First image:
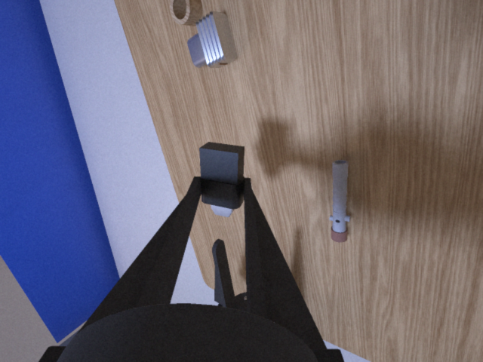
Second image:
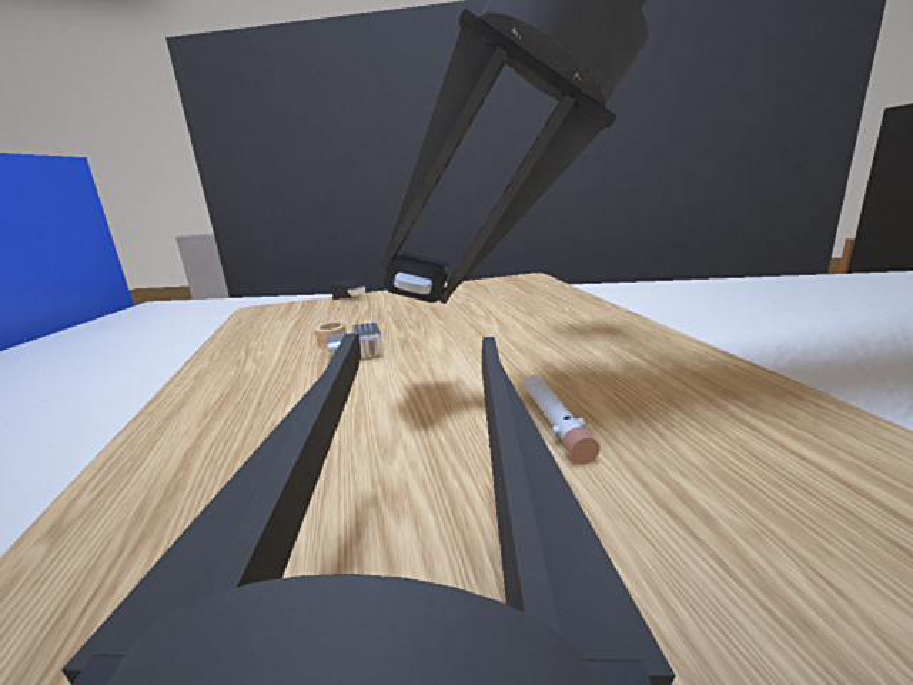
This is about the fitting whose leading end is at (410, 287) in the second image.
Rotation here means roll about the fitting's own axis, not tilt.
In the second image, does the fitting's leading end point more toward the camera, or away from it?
Toward
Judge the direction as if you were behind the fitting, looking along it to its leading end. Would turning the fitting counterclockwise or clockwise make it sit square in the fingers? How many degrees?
Counterclockwise, 18°
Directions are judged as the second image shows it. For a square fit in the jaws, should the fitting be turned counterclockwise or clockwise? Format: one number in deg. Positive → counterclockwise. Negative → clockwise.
-18
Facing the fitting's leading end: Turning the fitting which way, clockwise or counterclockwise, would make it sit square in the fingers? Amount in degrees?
Clockwise, 18°
